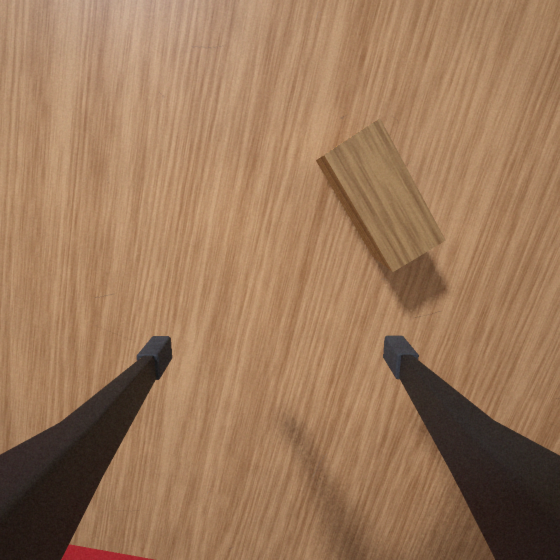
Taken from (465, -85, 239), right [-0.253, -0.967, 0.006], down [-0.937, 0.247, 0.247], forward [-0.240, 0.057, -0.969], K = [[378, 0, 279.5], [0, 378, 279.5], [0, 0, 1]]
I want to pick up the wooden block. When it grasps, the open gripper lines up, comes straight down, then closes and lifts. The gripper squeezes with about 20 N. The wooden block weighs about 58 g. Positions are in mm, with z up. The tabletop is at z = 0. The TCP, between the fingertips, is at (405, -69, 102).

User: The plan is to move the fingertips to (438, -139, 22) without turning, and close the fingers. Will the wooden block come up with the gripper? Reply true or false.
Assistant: true

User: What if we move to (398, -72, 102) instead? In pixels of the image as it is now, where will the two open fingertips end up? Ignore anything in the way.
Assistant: (186, 361) and (395, 360)

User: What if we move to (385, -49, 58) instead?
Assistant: (170, 354) and (329, 354)
